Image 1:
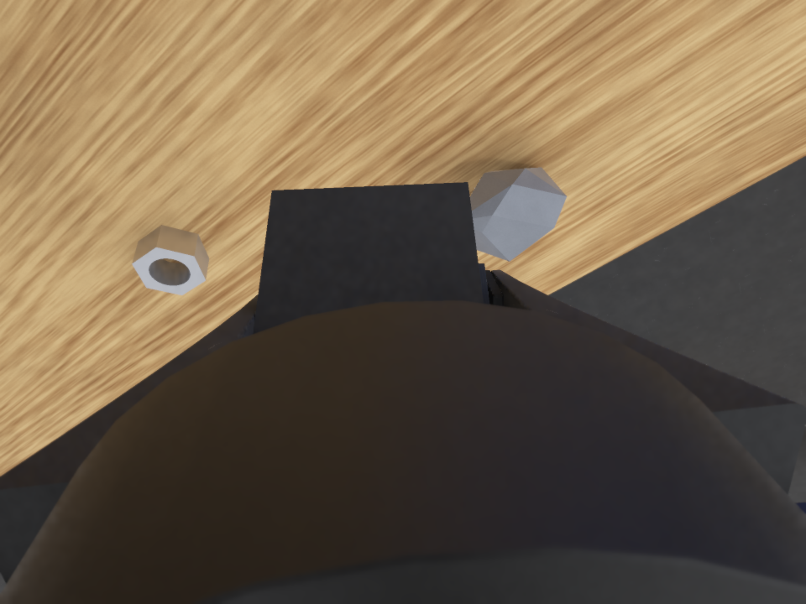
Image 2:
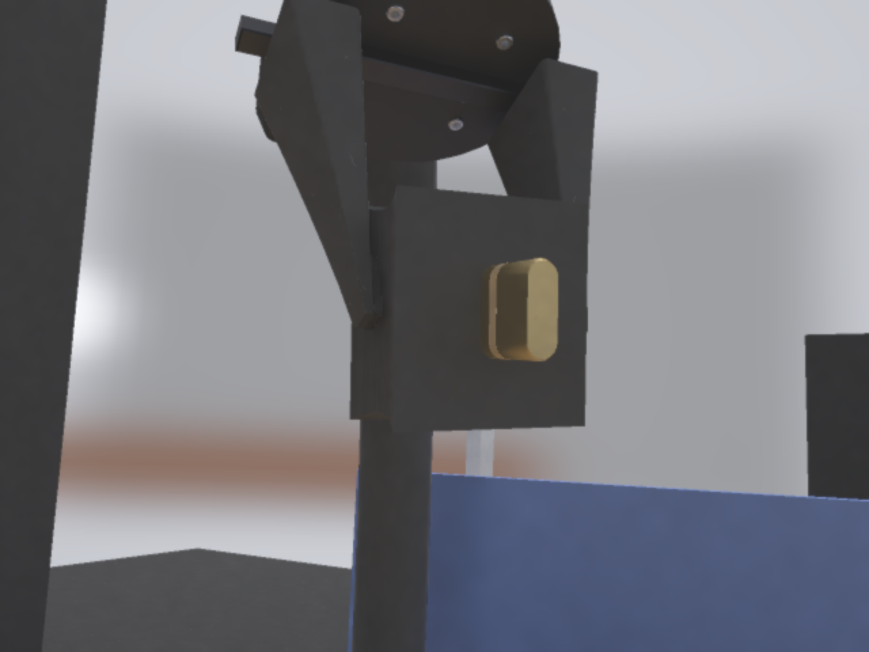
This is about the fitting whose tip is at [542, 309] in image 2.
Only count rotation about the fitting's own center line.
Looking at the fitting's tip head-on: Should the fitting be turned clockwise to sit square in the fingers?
yes
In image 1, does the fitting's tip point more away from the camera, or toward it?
away
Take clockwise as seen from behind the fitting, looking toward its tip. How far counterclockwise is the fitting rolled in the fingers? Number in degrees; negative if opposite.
-4
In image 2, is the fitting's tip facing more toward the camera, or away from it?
toward
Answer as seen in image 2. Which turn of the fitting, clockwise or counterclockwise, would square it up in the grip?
clockwise
